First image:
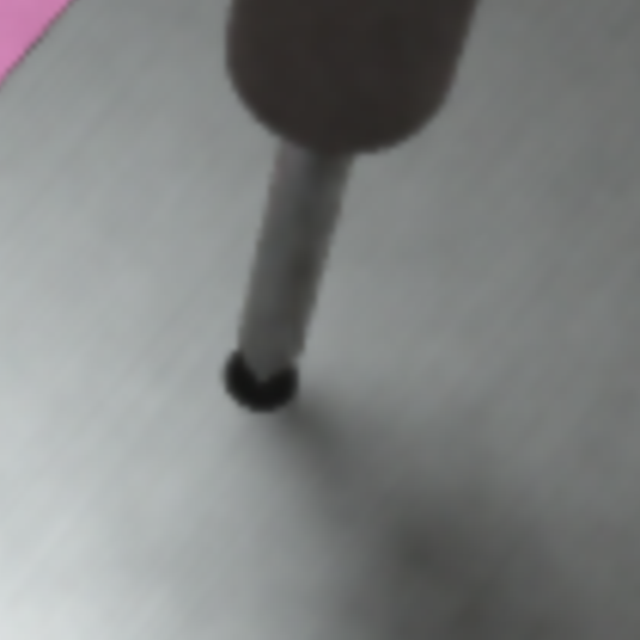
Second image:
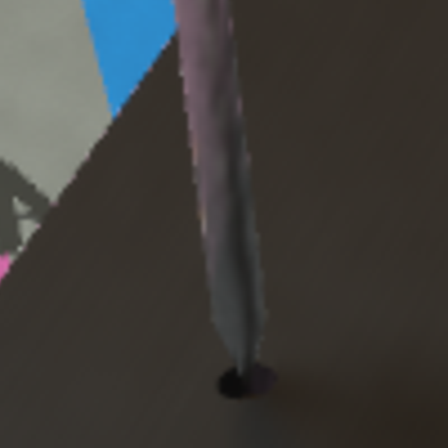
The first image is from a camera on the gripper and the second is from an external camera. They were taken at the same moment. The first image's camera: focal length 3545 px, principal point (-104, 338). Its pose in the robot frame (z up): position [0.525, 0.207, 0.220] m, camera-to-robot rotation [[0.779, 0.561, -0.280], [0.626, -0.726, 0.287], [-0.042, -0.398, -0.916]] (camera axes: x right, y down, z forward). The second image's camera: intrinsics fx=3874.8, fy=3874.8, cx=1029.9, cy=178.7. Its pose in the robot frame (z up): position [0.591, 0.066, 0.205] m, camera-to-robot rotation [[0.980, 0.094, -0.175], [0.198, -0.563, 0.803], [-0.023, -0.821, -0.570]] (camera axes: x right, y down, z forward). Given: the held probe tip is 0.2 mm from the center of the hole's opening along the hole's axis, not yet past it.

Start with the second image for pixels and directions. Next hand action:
Swing the held probe's rear end 2 degrees left, pivoting on its leading end. Then push it straight in.
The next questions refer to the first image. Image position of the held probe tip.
(261, 378)
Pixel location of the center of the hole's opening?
(261, 376)
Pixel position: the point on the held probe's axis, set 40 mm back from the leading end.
(340, 49)
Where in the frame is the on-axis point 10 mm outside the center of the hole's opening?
(270, 306)
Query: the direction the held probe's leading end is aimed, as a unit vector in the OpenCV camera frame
[0.00, 0.40, 0.92]
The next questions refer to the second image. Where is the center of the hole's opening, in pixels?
(246, 381)
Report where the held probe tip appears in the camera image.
(247, 381)
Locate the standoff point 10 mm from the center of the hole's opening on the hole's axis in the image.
(228, 273)
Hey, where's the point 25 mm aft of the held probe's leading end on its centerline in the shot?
(213, 97)
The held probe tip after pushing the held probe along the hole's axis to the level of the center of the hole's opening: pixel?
(247, 382)
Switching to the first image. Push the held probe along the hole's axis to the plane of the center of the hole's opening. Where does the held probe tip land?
(261, 379)
